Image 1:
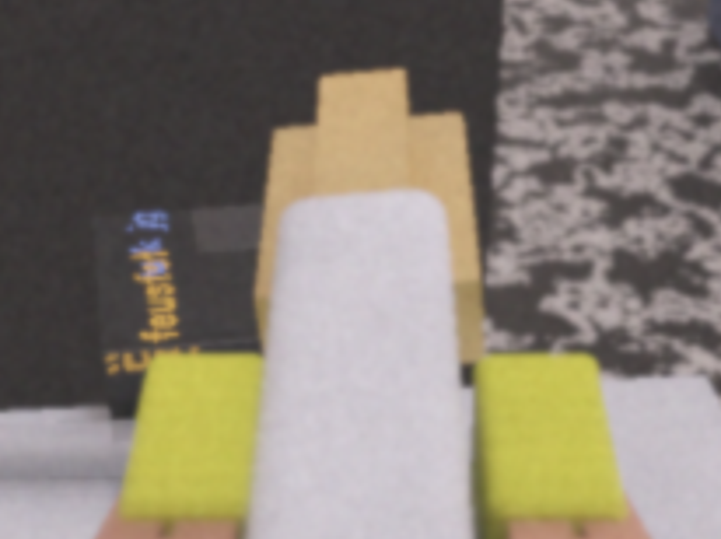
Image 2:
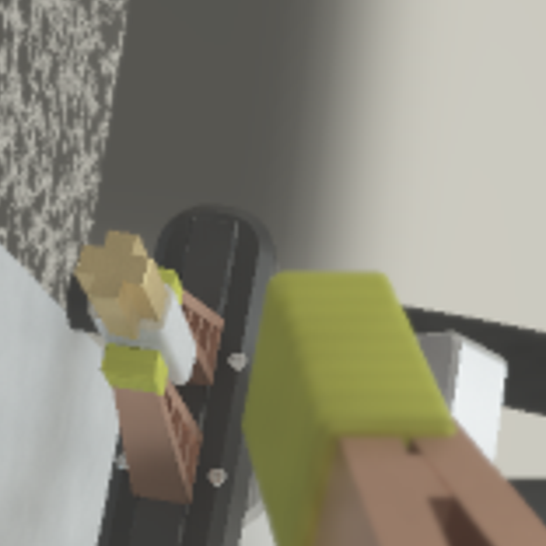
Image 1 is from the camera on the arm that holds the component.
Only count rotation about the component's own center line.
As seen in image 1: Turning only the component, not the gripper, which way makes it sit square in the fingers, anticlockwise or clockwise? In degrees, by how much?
6° clockwise

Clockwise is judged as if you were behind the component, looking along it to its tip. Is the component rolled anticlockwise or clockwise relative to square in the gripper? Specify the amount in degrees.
6° anticlockwise

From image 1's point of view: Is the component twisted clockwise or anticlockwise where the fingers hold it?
anticlockwise

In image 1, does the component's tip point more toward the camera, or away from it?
away
